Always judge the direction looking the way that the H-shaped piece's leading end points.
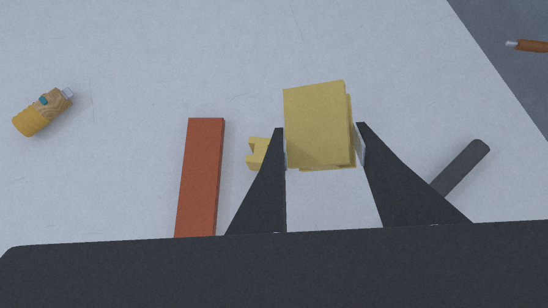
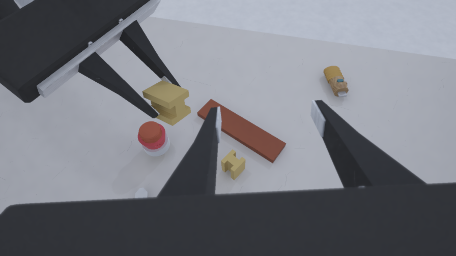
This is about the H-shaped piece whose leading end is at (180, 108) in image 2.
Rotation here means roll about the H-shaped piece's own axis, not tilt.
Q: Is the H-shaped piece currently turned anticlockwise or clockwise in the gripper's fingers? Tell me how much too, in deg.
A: 16 deg anticlockwise
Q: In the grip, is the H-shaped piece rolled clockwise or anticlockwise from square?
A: Anticlockwise
